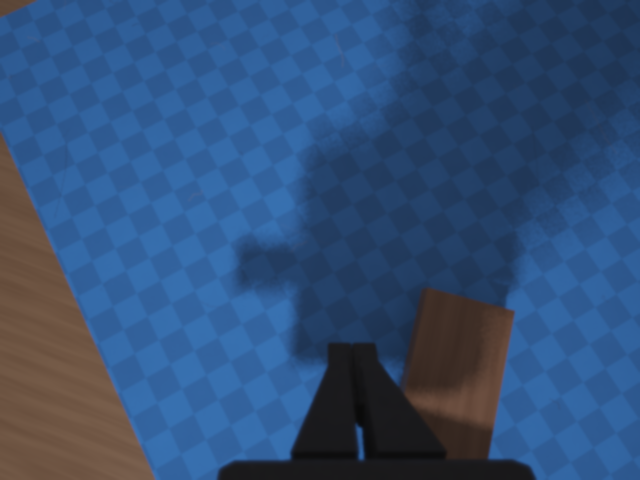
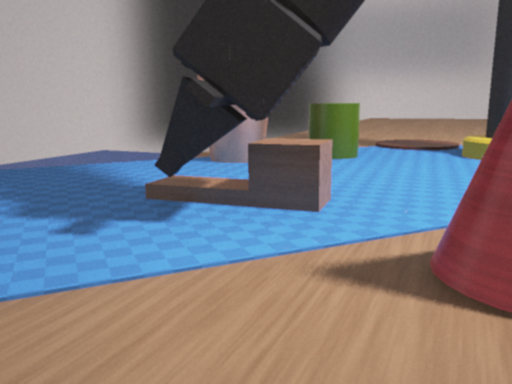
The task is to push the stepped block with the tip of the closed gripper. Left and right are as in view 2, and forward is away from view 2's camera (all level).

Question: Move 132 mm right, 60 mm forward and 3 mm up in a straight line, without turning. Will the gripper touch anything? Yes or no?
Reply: Yes
